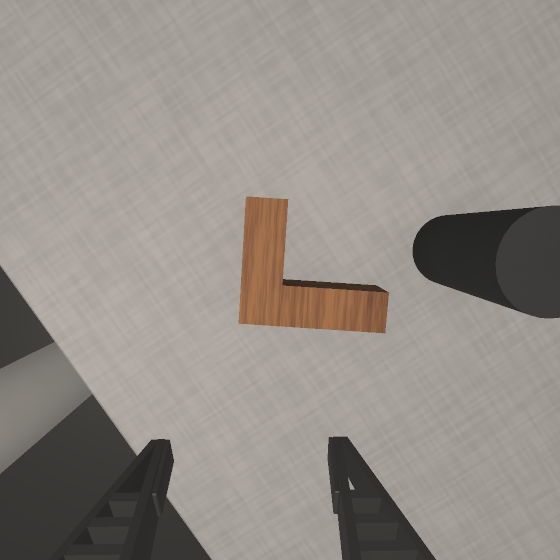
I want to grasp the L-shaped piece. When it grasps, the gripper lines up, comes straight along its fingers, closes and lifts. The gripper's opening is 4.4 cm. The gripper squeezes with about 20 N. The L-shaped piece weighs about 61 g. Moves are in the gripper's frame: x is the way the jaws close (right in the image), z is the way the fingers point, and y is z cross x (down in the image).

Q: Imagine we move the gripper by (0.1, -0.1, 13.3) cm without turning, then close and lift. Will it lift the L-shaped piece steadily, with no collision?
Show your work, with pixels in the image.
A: Open fingertips: (222, 239) and (305, 237)
Their height above the table: 4.4 cm
Way in: clear.
Between the pads: nothing. They close 0.9 cm short of it.
Answer: No.

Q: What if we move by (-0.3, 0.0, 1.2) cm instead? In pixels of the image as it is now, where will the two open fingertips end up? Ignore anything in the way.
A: (169, 417) and (314, 415)

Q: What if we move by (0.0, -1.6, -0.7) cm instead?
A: (158, 427) and (332, 425)

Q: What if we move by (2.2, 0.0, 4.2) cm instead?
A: (256, 353) and (379, 351)

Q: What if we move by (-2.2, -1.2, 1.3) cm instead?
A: (98, 387) and (249, 384)

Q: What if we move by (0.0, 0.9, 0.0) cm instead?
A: (176, 471) and (326, 469)

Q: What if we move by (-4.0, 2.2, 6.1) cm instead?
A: (112, 366) and (217, 364)

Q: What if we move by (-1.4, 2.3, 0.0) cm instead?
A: (136, 500) and (279, 498)
